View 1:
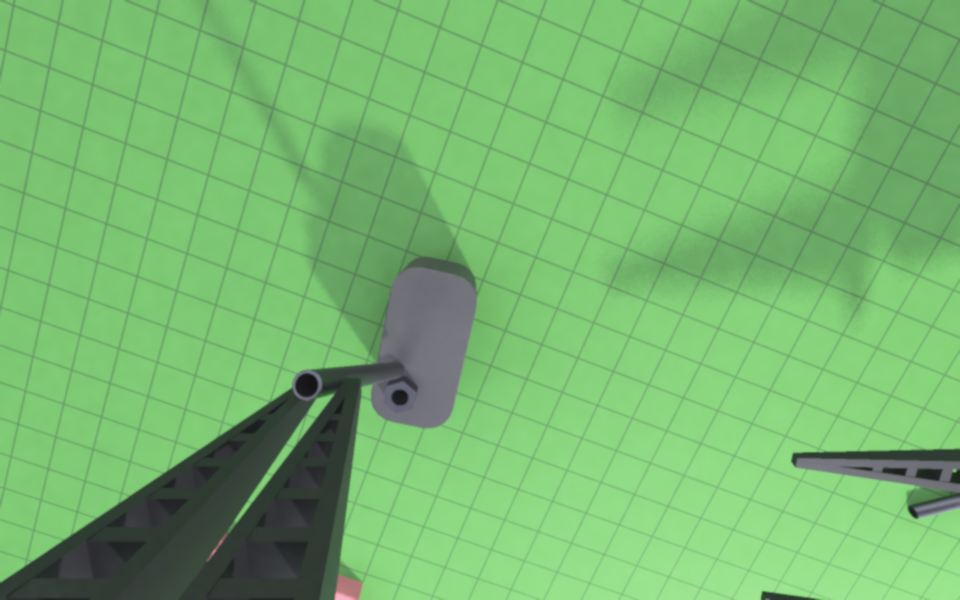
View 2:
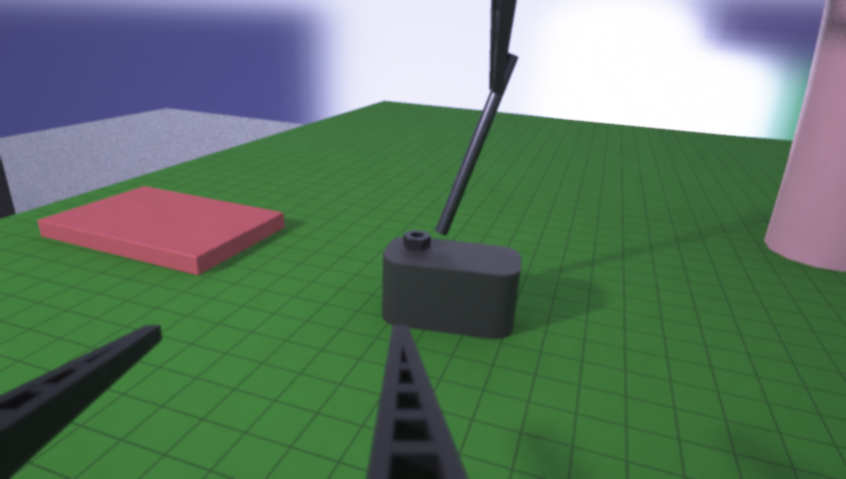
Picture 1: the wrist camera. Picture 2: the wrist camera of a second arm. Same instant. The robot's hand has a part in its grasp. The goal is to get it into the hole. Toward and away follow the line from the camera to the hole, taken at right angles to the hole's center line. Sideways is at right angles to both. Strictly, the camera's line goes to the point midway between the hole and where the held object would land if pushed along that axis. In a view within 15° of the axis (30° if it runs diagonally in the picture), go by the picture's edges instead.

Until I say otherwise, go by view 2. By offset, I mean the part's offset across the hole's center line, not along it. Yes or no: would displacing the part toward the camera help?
Yes
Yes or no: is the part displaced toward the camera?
No
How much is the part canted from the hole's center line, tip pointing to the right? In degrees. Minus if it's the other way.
-17.6
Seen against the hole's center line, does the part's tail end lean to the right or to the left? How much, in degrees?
17.6° right
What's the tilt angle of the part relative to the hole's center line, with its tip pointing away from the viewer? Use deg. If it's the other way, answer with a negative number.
-5.1
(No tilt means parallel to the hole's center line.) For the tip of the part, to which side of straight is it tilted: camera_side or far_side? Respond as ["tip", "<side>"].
["tip", "camera_side"]
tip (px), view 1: [396, 369]
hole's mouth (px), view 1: [399, 397]
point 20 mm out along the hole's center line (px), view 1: [393, 416]
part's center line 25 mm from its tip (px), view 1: [382, 372]
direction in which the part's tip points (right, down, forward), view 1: [0.06, 0.11, 0.99]
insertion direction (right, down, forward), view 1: [0.00, -0.20, 0.98]
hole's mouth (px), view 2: [417, 234]
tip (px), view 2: [441, 232]
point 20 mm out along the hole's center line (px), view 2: [418, 201]
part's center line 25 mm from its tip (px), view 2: [457, 192]
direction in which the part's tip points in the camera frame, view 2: [-0.35, 0.89, 0.29]
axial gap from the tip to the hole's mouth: 1.3 mm
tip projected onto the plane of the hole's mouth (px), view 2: [441, 234]
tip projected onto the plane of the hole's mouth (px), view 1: [396, 368]
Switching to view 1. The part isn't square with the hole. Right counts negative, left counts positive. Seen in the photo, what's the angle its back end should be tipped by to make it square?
-9.9°
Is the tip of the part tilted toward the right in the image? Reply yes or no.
yes
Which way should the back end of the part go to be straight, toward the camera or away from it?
Away from the camera, by 15.5°.
